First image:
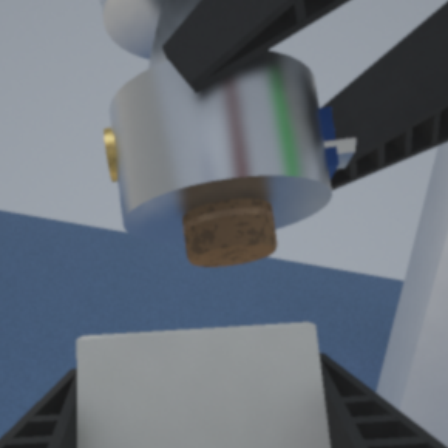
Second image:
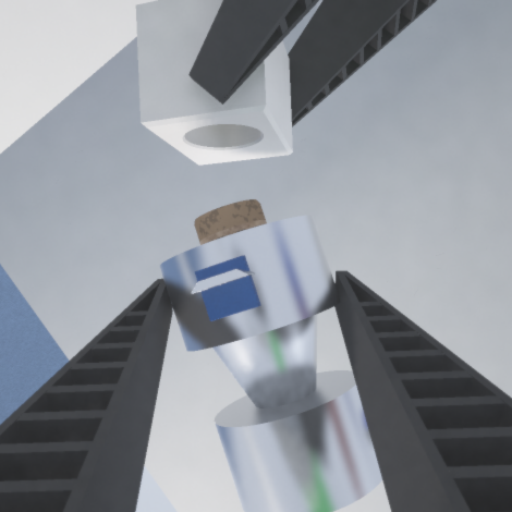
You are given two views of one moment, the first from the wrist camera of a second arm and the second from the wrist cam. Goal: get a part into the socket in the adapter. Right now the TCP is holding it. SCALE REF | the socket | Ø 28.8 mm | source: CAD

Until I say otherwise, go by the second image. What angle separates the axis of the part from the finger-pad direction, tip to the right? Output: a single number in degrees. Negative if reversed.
-15

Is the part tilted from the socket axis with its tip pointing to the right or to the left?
Left

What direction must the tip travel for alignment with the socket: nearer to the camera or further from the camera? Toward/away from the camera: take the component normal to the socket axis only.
Further

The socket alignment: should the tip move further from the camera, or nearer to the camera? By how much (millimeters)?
Further, 6.1 mm
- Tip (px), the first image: x=232, y=256
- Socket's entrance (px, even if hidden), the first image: x=218, y=356
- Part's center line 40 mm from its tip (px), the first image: x=213, y=116
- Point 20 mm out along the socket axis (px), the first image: x=213, y=287
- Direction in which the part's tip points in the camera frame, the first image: [0.13, 0.99, -0.07]
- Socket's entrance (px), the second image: x=223, y=138
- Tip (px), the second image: x=226, y=211
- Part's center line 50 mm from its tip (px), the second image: x=268, y=342
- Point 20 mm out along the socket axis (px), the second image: x=225, y=191
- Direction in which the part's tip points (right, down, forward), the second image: [-0.31, -0.95, 0.00]
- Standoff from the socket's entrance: 28.4 mm
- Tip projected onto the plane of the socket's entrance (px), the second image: x=223, y=132
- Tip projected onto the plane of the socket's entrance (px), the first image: x=240, y=352

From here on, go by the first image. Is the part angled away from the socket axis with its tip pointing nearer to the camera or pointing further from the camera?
Further

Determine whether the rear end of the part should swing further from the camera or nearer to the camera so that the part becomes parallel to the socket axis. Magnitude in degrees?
Further, 15°
